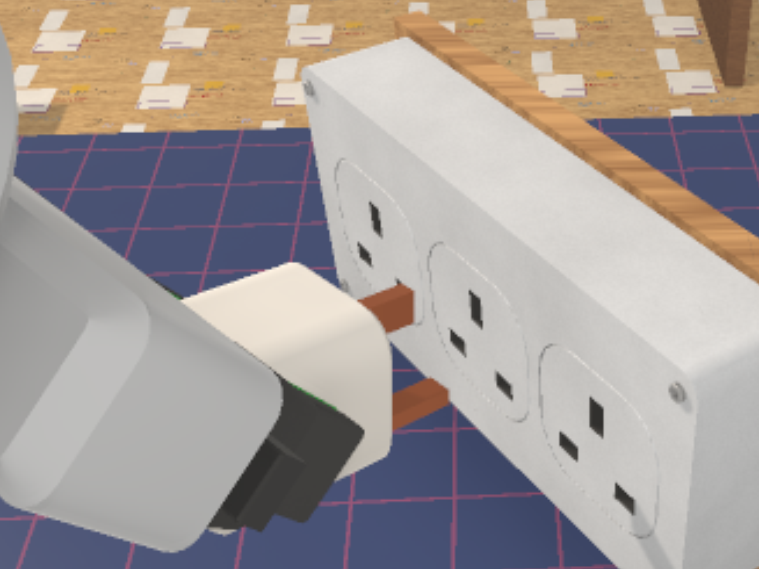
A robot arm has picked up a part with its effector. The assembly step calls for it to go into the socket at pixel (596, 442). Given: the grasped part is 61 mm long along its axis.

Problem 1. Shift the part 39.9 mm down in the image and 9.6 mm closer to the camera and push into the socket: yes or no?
No. Tilt the part's rear end 13° farther from the camera, pivoting on its tip. Then make that move, and push it straight in.
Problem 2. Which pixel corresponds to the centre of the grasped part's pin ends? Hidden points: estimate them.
(409, 332)
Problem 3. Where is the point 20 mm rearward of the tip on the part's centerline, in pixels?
(336, 362)
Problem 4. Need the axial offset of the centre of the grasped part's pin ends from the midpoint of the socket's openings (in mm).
26.4
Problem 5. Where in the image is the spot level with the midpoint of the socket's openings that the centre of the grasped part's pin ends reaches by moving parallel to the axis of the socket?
(507, 291)
